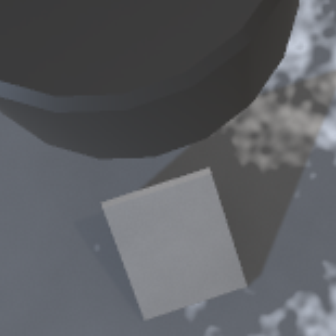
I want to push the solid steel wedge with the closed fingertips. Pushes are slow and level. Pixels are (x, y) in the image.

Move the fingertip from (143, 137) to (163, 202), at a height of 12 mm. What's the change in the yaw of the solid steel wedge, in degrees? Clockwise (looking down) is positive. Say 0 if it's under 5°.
0

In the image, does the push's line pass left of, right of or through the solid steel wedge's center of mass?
Through it

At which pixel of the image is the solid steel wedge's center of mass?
(172, 232)

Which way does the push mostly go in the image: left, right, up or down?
down
